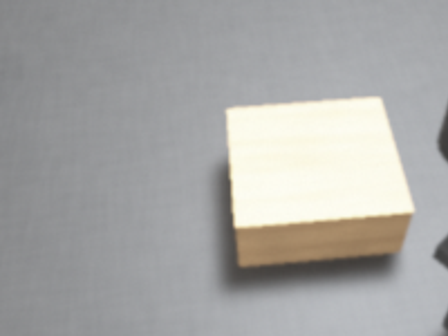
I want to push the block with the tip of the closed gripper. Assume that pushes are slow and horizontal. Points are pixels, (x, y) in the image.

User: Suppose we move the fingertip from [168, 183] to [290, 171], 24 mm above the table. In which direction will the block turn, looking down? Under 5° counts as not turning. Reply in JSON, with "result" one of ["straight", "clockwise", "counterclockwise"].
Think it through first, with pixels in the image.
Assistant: In the image, it goes mostly right.
The center of mass is at [312, 179]. Projected to the push's height, it's at [313, 167].
The push's line passes through the center of mass.
Pushing right, through the center of mass, slides it with almost no turn.
Answer: {"result": "straight"}
